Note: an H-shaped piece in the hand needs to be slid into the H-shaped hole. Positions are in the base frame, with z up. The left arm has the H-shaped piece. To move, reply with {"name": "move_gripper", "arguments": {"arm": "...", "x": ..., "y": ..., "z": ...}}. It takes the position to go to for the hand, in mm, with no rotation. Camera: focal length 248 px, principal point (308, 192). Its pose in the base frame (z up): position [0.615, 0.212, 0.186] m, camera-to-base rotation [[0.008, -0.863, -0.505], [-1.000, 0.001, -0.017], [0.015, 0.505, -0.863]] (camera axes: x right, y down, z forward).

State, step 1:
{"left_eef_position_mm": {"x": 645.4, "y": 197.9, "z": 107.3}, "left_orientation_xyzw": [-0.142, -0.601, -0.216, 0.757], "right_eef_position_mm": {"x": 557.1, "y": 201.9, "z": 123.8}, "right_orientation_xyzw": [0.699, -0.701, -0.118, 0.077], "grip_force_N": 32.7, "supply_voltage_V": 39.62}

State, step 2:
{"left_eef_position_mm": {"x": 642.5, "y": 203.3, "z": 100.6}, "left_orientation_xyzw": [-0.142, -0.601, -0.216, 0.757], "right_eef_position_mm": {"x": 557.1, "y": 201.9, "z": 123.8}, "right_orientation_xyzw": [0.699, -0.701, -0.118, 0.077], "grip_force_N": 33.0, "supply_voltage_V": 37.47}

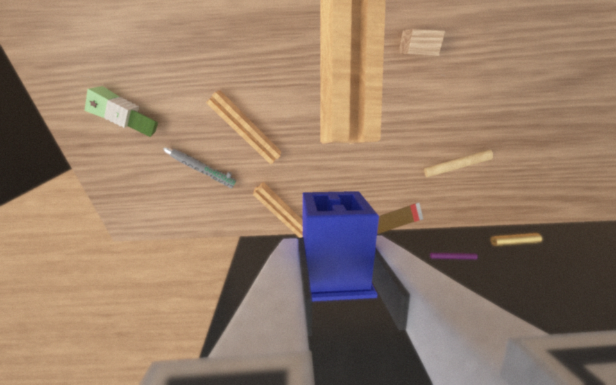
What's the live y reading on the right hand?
201.9
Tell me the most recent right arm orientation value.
[0.699, -0.701, -0.118, 0.077]
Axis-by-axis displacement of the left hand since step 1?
{"x": -2.9, "y": 5.4, "z": -6.7}
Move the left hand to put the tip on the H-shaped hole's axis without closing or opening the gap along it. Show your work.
Now at {"x": 642.5, "y": 203.3, "z": 100.6}
Move by {"x": -0.3, "y": 2.1, "z": -1.7}
x: 642.5 - 0.3 = 642.2
y: 203.3 + 2.1 = 205.4
z: 100.6 - 1.7 = 98.9
Answer: {"name": "move_gripper", "arguments": {"arm": "left", "x": 642.2, "y": 205.4, "z": 98.9}}
